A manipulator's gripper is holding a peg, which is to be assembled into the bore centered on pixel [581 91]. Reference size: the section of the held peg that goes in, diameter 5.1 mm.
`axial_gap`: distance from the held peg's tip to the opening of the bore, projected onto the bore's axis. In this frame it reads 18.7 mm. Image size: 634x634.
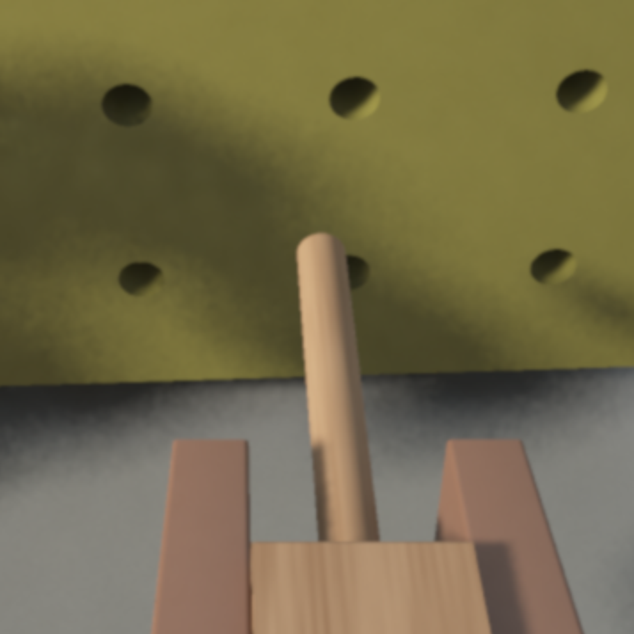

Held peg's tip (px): (321, 253)
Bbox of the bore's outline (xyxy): [556, 69, 607, 113]
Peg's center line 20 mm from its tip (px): (333, 378)
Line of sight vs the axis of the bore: 35.5°
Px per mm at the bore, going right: 9.1
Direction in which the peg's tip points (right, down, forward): [0.00, -0.57, 0.82]
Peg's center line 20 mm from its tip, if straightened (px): (336, 385)
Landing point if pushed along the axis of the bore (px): (309, 152)
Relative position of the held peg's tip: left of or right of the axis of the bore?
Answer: Left
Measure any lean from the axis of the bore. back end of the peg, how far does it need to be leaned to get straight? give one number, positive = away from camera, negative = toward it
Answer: +3.0°
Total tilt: 3.0°
